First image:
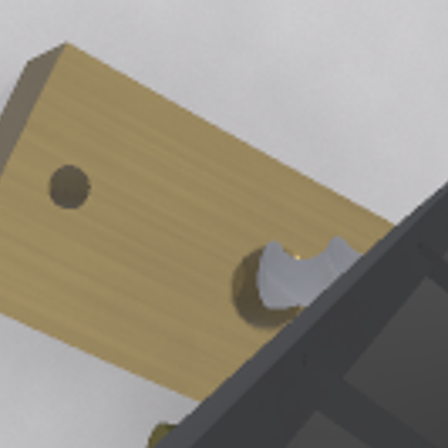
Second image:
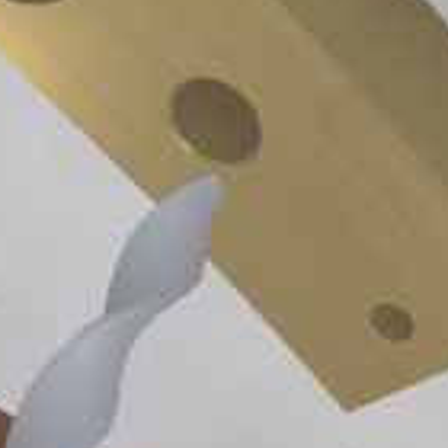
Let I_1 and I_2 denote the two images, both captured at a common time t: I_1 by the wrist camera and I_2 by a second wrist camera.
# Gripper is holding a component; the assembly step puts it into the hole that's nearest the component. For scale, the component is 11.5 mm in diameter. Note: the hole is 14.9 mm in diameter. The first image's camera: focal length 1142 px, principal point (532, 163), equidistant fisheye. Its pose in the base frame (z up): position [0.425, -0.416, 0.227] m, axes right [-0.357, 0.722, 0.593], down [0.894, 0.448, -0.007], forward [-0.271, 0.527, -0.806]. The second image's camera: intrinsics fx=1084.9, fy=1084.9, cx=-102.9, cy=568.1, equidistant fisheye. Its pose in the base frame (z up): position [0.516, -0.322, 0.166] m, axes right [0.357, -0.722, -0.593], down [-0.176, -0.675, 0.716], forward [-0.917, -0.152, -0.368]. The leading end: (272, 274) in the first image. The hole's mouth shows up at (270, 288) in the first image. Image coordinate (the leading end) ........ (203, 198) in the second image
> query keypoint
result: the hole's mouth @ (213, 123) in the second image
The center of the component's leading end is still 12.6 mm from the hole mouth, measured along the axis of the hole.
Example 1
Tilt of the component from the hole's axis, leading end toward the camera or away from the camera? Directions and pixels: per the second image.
Toward
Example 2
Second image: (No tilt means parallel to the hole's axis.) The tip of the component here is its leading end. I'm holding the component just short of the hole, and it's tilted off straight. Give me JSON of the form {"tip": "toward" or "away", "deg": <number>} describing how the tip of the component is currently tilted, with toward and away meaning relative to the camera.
{"tip": "toward", "deg": 3}
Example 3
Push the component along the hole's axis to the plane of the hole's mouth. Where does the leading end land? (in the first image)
(244, 269)
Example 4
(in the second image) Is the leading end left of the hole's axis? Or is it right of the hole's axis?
Right
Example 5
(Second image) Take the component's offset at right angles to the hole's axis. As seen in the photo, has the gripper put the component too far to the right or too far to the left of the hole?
It has put it too far to the right.
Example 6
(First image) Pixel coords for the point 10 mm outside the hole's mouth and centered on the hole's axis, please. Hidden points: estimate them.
(293, 293)
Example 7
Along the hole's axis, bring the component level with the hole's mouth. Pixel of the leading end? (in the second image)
(237, 156)
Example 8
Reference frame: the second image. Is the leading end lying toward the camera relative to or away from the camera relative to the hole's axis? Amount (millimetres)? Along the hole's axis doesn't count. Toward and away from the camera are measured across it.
Away, 2 mm
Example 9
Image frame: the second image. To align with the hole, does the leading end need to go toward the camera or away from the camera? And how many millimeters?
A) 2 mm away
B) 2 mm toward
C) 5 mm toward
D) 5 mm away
B
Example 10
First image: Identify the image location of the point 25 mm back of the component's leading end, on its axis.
(326, 275)
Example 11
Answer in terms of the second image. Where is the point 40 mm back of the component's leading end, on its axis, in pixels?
(80, 392)
